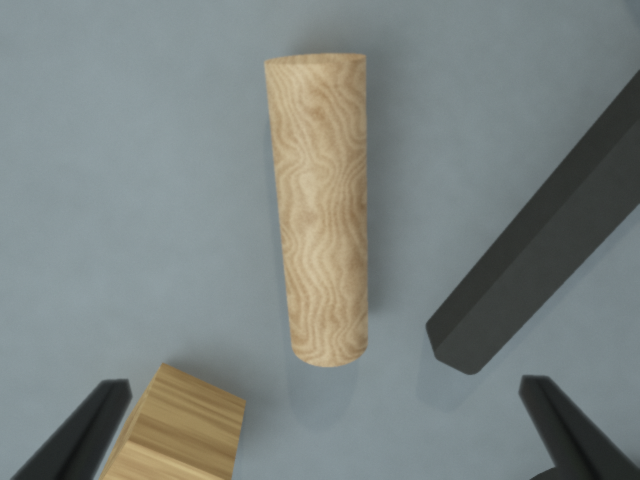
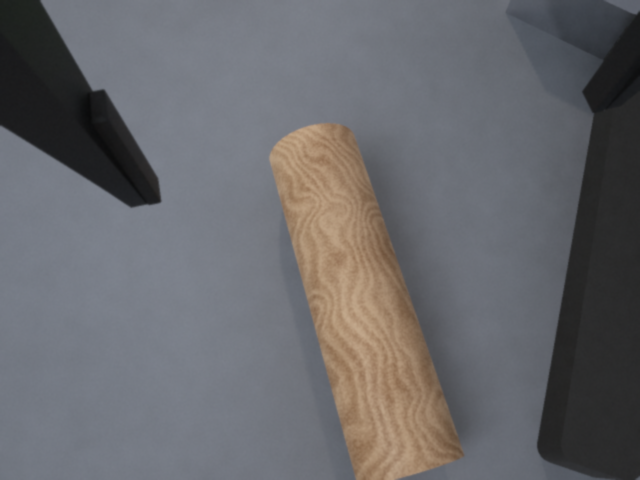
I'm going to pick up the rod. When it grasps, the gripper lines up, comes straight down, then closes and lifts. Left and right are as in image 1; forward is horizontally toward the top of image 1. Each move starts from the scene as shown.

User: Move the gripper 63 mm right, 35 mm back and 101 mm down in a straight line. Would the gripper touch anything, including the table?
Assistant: Yes

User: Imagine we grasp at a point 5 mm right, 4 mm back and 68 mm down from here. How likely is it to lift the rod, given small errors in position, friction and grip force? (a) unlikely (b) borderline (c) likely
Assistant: a

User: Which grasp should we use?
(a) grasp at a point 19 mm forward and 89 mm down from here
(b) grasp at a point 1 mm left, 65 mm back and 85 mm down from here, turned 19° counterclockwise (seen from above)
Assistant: (a)
